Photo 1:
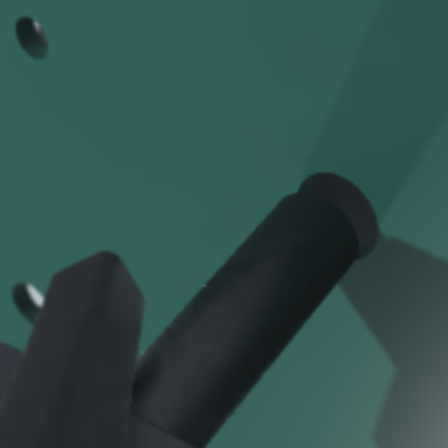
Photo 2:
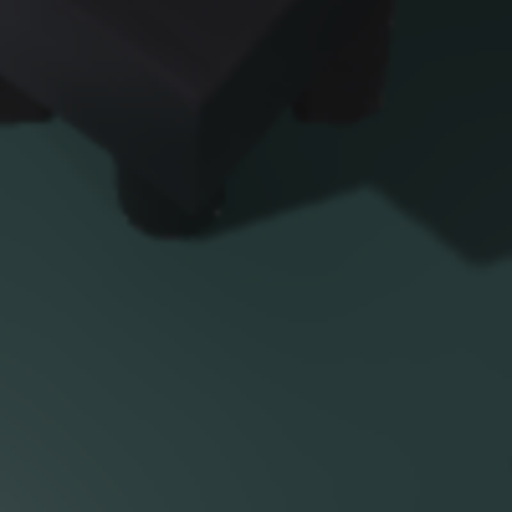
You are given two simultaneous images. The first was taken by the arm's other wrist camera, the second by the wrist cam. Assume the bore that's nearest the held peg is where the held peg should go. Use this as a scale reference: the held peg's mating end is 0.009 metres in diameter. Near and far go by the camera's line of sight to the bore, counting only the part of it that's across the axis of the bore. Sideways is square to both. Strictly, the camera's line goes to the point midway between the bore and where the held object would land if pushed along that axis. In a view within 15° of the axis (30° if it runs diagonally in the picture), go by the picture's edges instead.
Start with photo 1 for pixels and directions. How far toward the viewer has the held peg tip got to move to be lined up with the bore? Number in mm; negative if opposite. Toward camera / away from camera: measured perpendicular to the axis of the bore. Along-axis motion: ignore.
+0.8
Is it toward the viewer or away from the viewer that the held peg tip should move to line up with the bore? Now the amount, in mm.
0.8 mm toward
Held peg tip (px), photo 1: (319, 229)
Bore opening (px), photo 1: (336, 217)
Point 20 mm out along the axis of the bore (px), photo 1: (205, 326)
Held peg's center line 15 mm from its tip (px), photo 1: (237, 325)
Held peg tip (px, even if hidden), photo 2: (170, 190)
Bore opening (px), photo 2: (171, 187)
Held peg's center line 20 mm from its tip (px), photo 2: (170, 101)
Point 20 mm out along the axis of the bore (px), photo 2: (140, 115)
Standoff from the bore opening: 2.0 mm
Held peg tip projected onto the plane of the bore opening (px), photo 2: (173, 196)
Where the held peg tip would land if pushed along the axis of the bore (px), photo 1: (331, 219)
